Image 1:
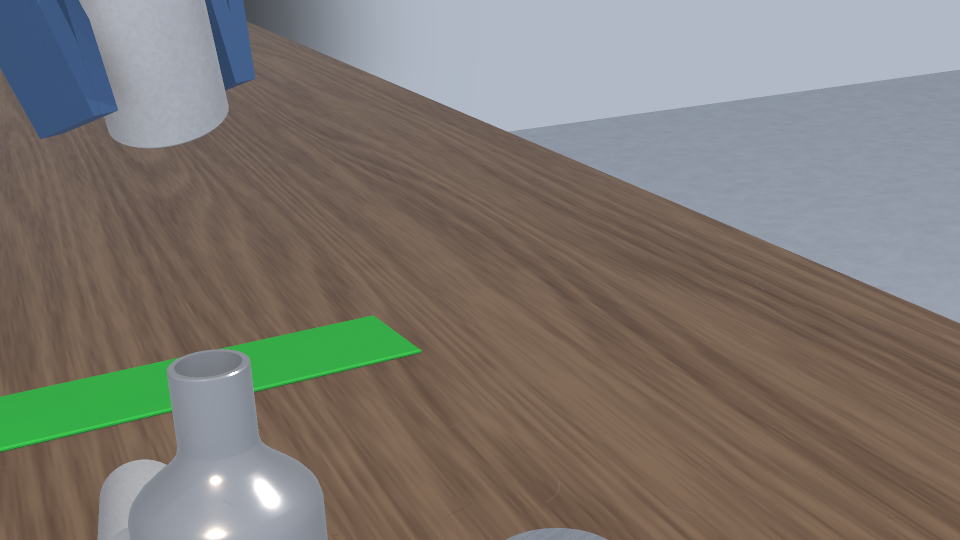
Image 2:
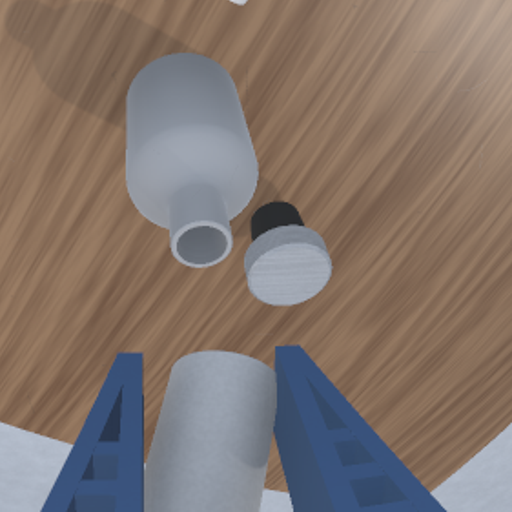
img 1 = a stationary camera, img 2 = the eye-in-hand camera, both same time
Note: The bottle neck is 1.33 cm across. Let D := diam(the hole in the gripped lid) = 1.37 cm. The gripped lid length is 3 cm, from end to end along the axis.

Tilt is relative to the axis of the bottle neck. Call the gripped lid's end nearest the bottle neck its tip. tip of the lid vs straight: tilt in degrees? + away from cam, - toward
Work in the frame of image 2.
-8°
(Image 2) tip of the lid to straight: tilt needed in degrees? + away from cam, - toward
+8°
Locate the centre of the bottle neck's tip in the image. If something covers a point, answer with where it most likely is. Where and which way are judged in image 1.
(208, 363)
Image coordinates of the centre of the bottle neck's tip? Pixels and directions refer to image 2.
(201, 245)
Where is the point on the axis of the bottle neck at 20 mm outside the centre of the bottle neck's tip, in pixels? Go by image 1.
(193, 245)
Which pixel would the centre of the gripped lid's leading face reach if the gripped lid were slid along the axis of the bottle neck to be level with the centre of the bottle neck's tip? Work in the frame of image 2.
(205, 235)
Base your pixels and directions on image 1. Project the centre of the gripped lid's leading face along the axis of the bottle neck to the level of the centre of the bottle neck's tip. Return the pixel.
(200, 359)
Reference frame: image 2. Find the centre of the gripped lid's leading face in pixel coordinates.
(225, 378)
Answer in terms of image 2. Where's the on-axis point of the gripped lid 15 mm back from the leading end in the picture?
(209, 455)
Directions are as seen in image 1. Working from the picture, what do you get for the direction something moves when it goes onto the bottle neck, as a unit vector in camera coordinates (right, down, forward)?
[0.05, 0.95, 0.31]
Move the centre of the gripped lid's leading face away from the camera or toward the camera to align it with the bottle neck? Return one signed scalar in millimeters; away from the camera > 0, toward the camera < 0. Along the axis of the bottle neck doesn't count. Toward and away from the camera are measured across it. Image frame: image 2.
2.7
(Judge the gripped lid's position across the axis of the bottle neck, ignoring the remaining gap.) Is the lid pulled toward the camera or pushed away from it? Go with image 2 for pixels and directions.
pulled
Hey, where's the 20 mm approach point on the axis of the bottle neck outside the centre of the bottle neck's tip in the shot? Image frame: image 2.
(210, 310)
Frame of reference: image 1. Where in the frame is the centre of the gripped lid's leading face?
(169, 118)
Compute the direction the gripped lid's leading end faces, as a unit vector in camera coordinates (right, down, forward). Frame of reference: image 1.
[0.08, 0.81, 0.58]
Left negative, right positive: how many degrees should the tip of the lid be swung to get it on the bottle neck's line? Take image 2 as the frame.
-16°
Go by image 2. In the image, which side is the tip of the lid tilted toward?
Right
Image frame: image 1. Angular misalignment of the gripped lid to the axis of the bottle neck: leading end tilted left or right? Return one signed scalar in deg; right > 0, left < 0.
6
